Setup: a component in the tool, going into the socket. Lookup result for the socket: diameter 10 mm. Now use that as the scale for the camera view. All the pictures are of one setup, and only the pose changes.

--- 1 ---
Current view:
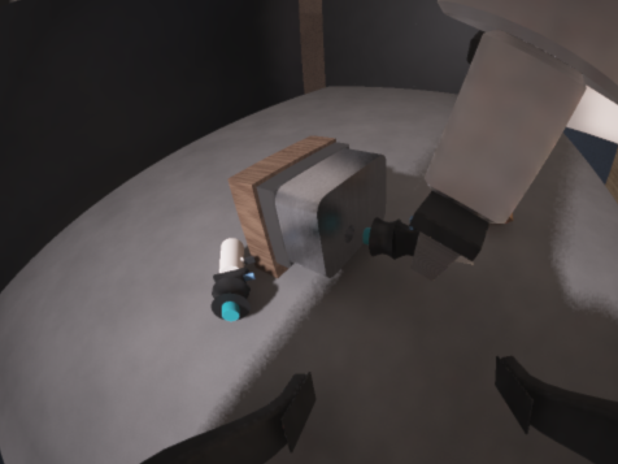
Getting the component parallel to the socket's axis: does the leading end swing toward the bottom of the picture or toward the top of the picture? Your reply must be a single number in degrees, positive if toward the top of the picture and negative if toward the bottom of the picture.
+10
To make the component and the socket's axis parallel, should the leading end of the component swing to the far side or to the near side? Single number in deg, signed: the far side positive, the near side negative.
+4

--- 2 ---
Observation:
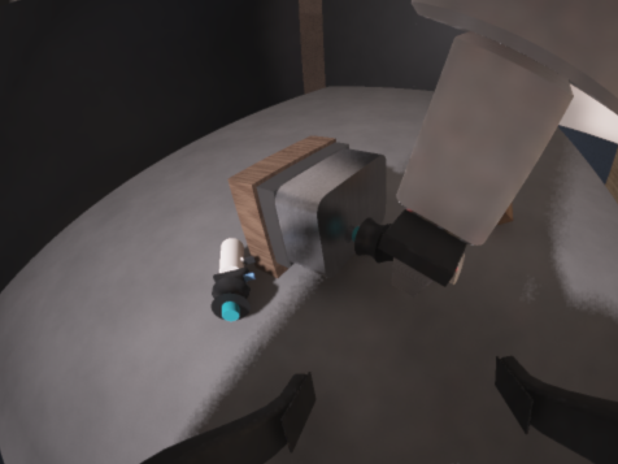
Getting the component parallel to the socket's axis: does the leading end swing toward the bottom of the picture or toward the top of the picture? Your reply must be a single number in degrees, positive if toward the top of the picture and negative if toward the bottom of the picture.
-1
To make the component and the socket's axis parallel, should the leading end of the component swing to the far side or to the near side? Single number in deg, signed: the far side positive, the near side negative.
-1

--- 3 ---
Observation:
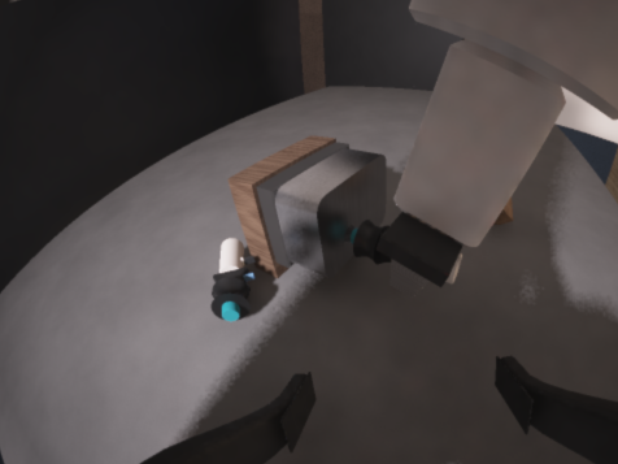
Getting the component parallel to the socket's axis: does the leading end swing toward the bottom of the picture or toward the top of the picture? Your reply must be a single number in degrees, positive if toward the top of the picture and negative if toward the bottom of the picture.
0
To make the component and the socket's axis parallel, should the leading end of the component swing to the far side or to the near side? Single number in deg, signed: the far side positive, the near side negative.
0

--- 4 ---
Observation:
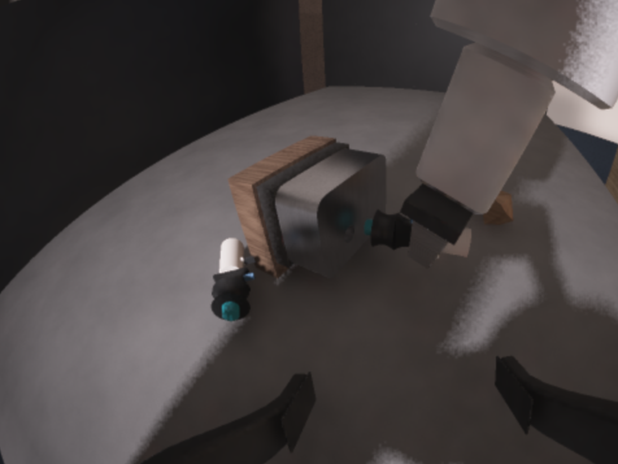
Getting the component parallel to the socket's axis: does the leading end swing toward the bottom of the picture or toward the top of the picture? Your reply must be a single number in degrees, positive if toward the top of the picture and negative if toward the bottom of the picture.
+8
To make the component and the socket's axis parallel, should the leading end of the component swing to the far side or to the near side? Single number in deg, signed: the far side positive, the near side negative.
+10

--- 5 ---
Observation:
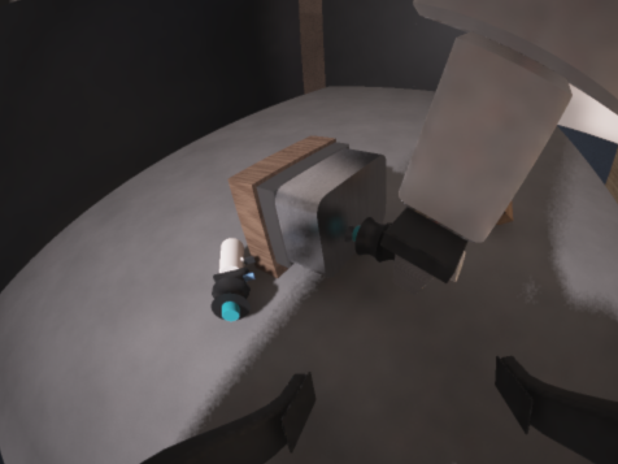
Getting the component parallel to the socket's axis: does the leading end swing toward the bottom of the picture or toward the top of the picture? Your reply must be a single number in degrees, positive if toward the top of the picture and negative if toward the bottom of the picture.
0
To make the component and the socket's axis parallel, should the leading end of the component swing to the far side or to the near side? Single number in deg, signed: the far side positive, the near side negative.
0

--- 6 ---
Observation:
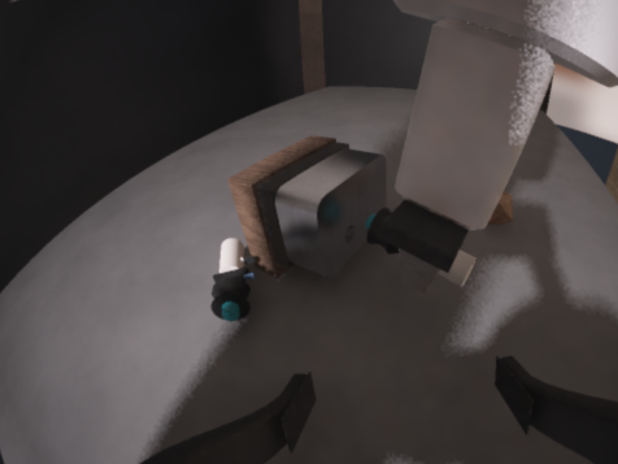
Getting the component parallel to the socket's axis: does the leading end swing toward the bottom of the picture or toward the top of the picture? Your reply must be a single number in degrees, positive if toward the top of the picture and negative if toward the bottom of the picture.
-10
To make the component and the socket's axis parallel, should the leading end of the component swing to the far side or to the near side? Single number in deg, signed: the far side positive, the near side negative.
-1
